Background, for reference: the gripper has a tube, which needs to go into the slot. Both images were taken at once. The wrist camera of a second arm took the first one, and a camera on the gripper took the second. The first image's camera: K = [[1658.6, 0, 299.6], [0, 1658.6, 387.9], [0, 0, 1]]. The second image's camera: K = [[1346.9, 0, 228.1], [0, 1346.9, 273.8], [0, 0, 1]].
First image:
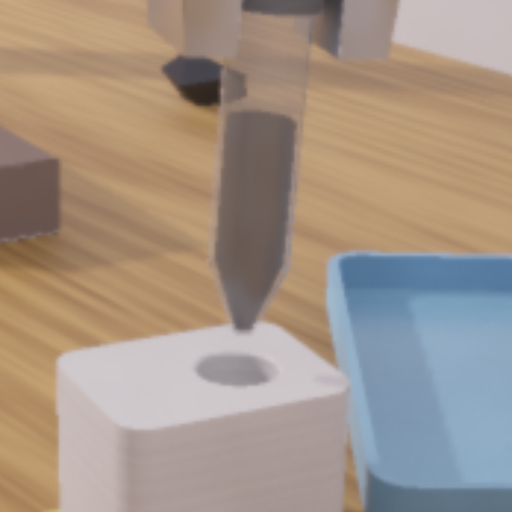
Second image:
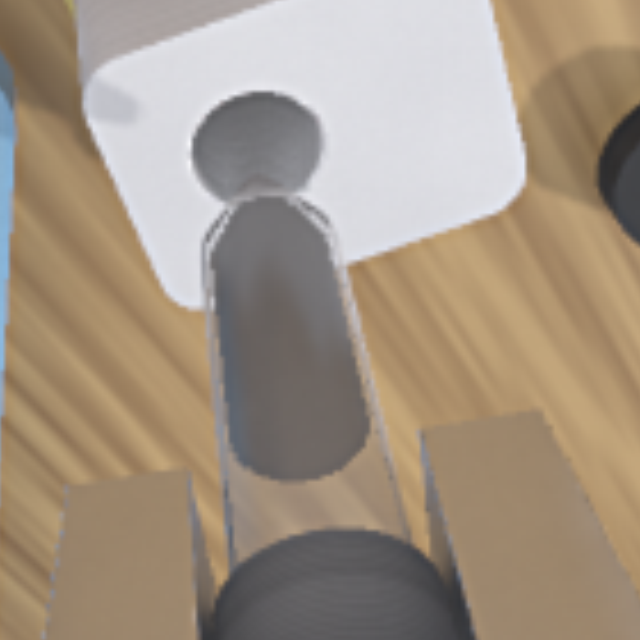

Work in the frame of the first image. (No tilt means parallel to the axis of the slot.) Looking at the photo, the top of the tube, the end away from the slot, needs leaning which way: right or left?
left
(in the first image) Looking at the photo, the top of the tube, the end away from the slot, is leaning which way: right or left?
right
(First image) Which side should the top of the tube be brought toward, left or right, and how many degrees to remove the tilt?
Left, 3°
